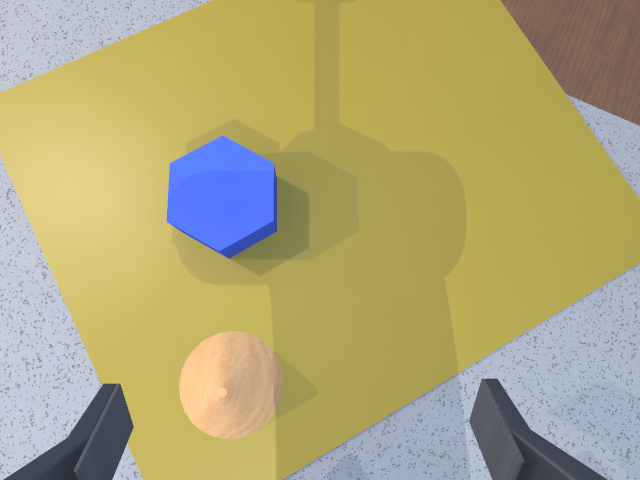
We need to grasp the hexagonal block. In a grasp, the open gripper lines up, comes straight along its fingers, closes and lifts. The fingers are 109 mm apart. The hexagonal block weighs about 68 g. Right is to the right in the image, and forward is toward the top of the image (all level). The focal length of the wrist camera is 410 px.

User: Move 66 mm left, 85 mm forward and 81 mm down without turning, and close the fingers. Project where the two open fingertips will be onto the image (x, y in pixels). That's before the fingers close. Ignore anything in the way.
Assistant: (79, 207) and (283, 208)

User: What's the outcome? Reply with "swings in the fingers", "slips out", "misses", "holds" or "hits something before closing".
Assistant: holds

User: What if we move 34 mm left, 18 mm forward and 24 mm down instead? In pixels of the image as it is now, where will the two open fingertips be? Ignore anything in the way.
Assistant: (66, 340) and (358, 337)
